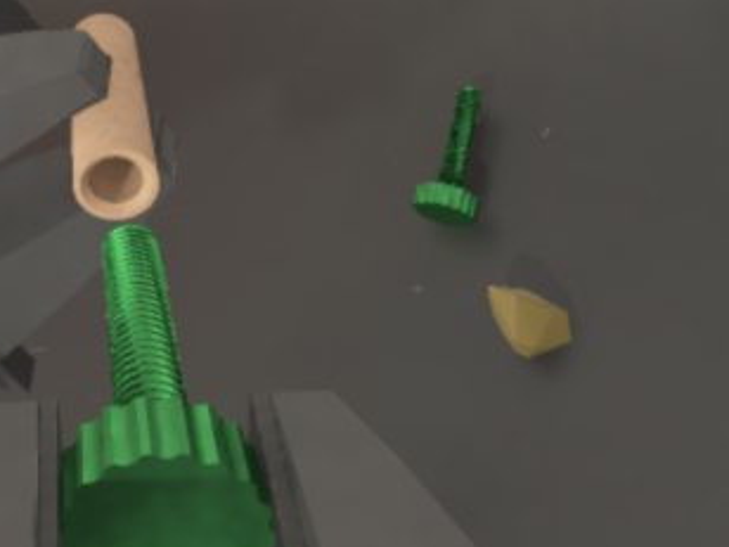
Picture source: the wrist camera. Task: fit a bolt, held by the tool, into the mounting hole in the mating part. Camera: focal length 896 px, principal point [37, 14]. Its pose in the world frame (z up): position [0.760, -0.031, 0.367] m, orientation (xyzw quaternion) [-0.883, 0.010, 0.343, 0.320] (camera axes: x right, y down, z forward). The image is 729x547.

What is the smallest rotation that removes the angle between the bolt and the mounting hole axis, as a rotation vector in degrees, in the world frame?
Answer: [6, 2, -4]

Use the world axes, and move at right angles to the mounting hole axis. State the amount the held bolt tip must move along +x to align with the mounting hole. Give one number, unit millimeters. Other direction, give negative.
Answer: -1

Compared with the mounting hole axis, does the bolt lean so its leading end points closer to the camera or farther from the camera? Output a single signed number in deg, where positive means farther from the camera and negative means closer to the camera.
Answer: 6.9

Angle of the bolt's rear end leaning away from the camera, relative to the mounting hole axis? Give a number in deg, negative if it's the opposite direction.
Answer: -6.9

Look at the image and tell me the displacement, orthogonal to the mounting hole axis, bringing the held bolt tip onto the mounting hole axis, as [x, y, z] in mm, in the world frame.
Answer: [-1.1, -0.1, 1.2]

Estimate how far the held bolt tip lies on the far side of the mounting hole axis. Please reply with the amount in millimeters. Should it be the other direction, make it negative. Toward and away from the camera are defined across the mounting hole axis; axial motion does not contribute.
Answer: 1

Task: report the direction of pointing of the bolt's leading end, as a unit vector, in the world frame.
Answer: [-0.47, 0.79, -0.38]

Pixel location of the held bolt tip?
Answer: [131, 247]

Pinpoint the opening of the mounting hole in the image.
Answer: [116, 184]

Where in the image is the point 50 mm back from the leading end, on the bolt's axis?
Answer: [159, 480]

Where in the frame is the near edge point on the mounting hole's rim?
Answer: [113, 161]

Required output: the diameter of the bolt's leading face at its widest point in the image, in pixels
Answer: 56 px

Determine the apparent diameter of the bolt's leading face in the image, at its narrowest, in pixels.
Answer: 49 px

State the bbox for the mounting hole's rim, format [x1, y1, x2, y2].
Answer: [87, 161, 144, 207]

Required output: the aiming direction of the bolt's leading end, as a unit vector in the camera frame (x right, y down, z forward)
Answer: [0.03, -0.30, 0.95]

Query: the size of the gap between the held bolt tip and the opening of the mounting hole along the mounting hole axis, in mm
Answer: 18 mm

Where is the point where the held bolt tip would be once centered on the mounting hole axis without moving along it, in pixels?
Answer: [122, 245]

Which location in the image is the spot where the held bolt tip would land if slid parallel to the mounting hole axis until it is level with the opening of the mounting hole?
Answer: [124, 186]

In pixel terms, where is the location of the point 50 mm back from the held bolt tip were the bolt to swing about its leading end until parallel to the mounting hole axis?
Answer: [160, 517]

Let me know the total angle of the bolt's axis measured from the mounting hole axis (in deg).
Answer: 6.9 deg
